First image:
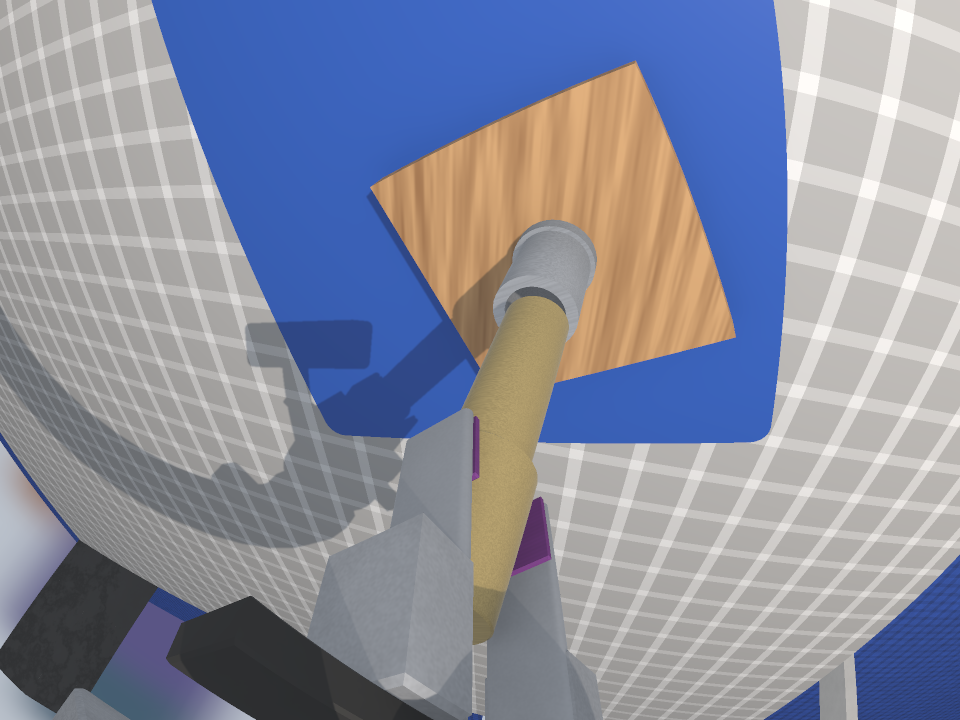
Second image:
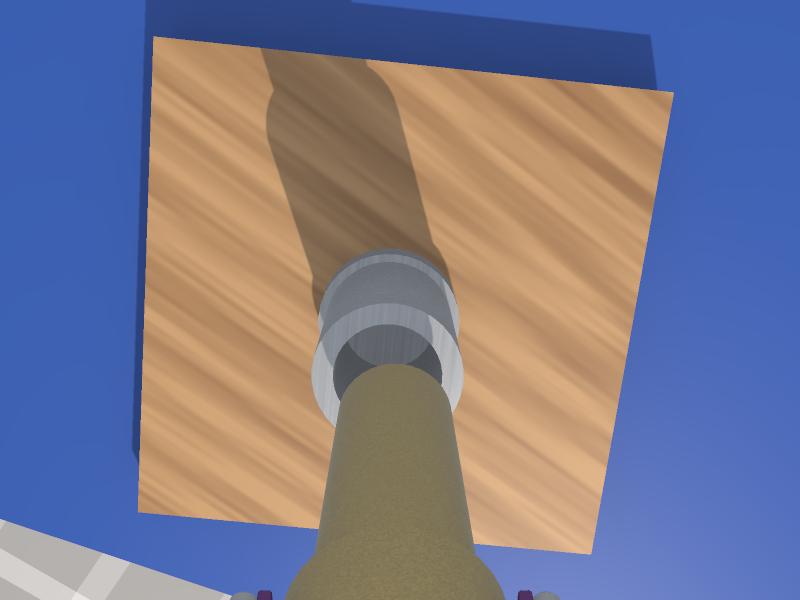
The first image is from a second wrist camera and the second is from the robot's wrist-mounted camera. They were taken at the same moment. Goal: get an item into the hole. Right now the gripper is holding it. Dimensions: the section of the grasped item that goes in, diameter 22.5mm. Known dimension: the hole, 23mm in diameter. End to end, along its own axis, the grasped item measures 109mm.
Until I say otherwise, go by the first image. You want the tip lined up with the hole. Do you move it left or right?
left
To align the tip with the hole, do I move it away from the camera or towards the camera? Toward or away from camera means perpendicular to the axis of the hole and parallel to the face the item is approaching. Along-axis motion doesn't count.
away
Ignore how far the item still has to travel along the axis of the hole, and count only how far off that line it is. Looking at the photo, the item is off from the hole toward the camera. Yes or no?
Yes
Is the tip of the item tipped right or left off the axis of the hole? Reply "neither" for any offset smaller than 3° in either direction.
neither
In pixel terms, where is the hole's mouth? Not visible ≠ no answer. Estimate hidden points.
(535,314)
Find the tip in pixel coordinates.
(536,324)
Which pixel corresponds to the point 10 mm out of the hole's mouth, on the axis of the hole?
(529,329)
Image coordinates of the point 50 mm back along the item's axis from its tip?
(500,423)
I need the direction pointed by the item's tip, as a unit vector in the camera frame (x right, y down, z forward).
[0.28, -0.59, 0.76]
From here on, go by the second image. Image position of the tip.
(395,417)
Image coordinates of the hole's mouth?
(387,376)
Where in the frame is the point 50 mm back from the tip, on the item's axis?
(395,553)
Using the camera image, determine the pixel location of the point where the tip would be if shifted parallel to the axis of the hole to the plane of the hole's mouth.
(395,395)
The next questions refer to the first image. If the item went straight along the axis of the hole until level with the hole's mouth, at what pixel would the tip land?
(542,306)
